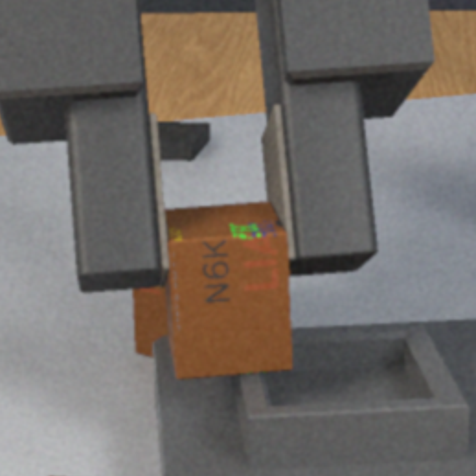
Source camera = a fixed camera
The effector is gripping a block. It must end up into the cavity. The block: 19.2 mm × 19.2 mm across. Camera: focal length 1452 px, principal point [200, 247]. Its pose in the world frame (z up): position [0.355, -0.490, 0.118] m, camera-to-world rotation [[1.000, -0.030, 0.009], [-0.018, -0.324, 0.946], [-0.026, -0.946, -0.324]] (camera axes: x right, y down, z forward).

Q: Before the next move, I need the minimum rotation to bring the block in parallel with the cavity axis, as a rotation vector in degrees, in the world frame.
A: [1, 2, 0]

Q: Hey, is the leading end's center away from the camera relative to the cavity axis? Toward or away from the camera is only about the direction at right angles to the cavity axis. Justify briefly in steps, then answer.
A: Leading end at [228, 354], cavity at [342, 366]
Gap along the axis ≈ 0.6 mm
Pushed straight in, it lands at [228, 358]
Its miss has a component of 8.4 px away from the camera
Scale that way ≈ 2.37 px/mm
Offset = 8.4 / 2.37 = 3.5 mm
Answer: Yes

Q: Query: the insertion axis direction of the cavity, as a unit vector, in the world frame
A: [0.00, 0.00, -1.00]

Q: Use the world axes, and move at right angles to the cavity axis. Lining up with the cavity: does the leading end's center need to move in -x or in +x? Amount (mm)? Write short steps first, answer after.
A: Move right ≈ 19.1 mm, along [1.00, -0.07, 0.00]
Move away from the camera ≈ -3.6 mm, along [0.07, 1.00, 0.00]
x: 19.1 × 1.0 + -3.6 × 0.07 = 18.8 mm
Answer: +x, 18.8 mm

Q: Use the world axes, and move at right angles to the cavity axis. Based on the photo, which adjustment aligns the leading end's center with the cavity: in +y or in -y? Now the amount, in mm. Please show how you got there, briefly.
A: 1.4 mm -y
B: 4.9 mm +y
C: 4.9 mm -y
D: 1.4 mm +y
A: Move right ≈ 19.1 mm, along [1.00, -0.07, 0.00]
Move away from the camera ≈ -3.6 mm, along [0.07, 1.00, 0.00]
y: 19.1 × -0.07 + -3.6 × 1.0 = -4.9 mm
Answer: C

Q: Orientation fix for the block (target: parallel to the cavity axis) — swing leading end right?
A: No
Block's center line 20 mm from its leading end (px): [222, 242]
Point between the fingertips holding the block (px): [224, 273]
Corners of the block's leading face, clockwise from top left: [171, 340], [274, 331], [289, 370], [179, 379]
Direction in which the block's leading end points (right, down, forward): [0.05, 0.95, 0.30]
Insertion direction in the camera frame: [0.03, 0.95, 0.32]
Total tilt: 2 degrees
